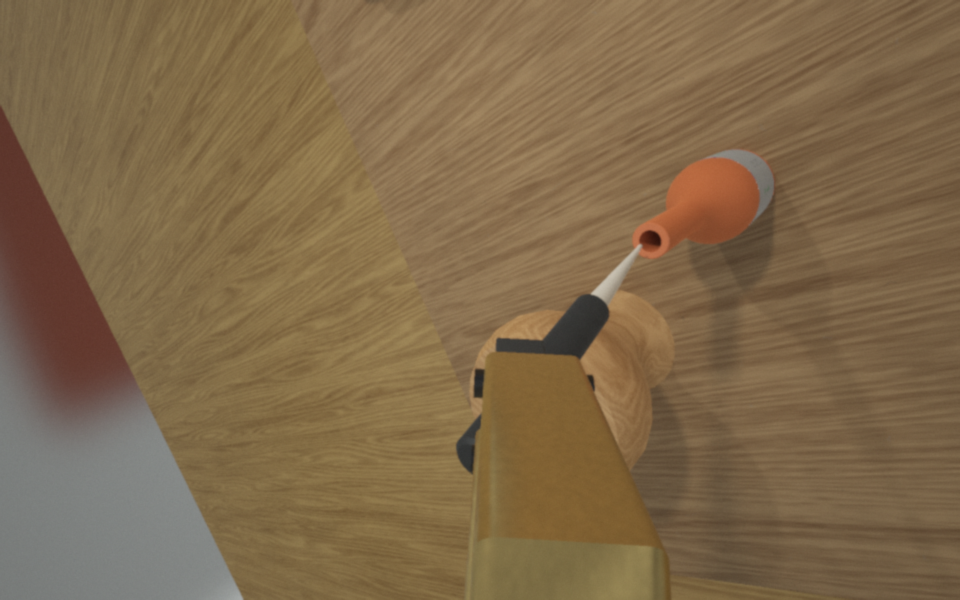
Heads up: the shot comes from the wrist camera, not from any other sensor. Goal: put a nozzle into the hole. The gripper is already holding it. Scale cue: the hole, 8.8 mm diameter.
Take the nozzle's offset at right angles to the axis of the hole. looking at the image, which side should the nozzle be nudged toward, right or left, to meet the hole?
right

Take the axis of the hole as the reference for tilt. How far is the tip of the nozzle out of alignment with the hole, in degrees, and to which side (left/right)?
5 degrees, left

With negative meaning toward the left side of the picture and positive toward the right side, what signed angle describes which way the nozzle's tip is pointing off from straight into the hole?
-5°

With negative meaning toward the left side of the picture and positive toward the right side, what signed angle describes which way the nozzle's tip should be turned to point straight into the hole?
+5°

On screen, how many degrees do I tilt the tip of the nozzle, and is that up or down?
8°, down

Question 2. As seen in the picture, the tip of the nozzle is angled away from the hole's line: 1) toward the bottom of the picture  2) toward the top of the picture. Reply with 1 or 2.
2
